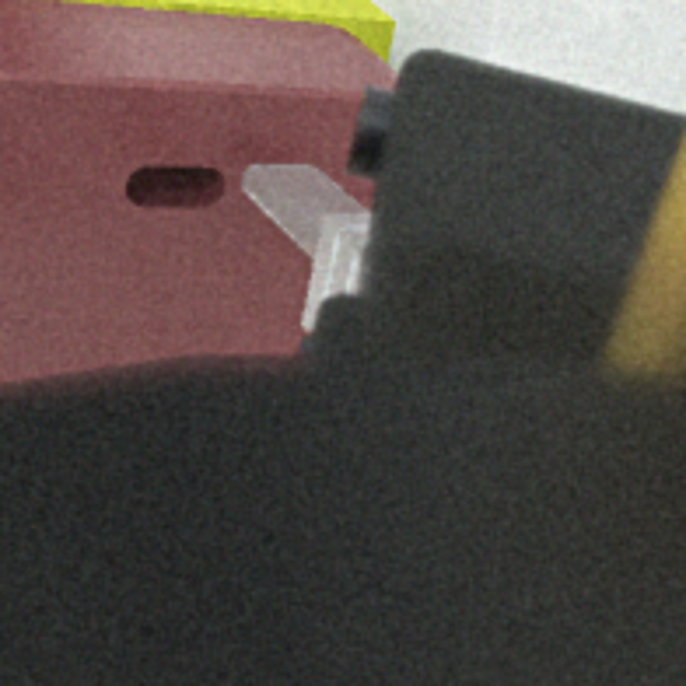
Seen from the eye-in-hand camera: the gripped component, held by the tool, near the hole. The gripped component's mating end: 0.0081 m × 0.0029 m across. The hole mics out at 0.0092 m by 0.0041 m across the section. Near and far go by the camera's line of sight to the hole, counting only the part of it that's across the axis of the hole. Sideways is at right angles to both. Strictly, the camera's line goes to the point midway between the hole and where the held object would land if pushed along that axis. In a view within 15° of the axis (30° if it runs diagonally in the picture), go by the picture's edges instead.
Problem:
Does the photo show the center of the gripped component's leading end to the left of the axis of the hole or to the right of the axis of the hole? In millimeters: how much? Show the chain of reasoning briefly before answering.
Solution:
Tip at (281, 178), hole at (176, 187)
Gap along the axis ≈ 3.0 mm
Pushed straight in, it lands at (269, 165)
Its miss has a component of 87.0 px to the right
Scale that way ≈ 11.11 px/mm
Offset = 87.0 / 11.11 = 7.8 mm
Answer: right, 7.8 mm
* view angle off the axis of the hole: 31°
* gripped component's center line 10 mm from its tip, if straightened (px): (322, 228)
